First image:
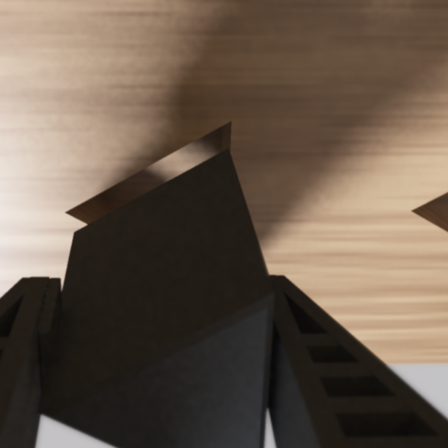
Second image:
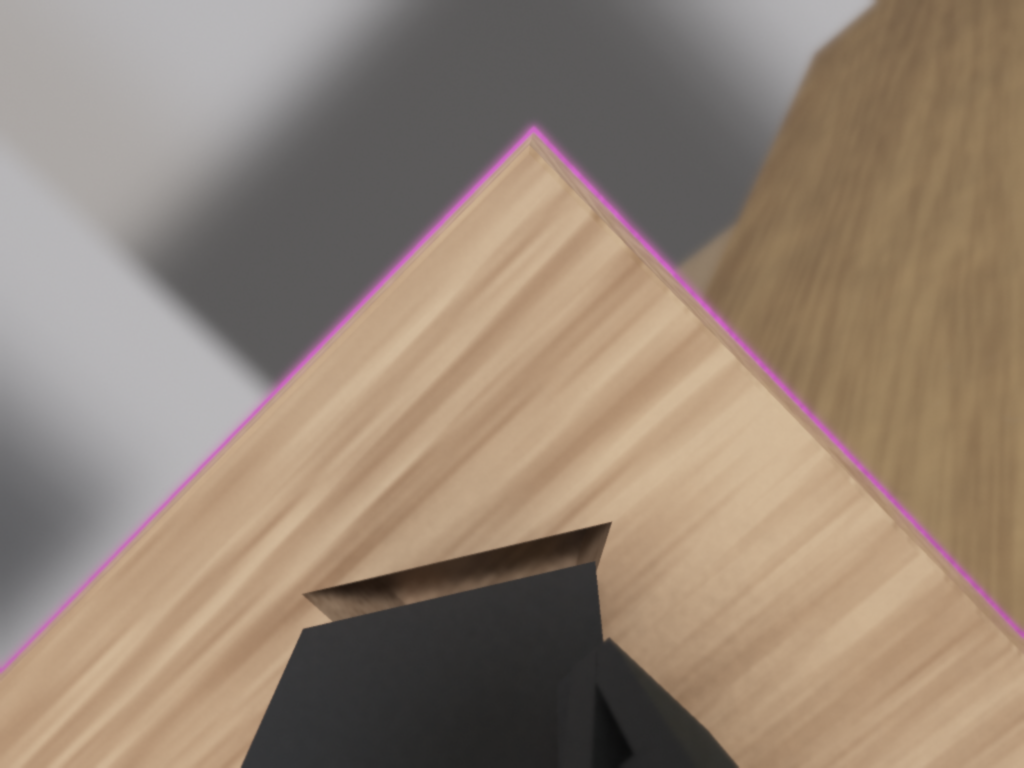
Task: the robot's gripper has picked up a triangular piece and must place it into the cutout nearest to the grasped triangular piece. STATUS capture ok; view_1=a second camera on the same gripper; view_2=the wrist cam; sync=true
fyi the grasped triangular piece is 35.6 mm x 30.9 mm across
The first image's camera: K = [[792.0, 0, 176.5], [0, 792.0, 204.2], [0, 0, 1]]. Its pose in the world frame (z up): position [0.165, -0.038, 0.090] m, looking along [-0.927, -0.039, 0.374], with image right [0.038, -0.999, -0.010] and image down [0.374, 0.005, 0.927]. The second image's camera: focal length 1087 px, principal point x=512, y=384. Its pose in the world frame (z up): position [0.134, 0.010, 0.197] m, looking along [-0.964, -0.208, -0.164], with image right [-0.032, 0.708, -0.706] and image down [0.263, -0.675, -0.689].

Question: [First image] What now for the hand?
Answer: It's lined up and straight, so guide it straight in.
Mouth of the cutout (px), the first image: x=173, y=212
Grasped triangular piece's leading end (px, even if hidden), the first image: x=175, y=229
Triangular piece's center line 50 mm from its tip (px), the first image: x=187, y=367
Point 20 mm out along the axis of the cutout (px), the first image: x=177, y=252
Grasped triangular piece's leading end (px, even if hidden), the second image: x=471, y=667
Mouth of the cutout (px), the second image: x=479, y=640
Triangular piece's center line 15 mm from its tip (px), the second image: x=461, y=739
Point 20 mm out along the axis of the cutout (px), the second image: x=468, y=729
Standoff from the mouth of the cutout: 8 mm
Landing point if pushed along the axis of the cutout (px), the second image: x=475, y=636
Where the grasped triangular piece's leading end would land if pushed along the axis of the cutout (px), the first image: x=173, y=215
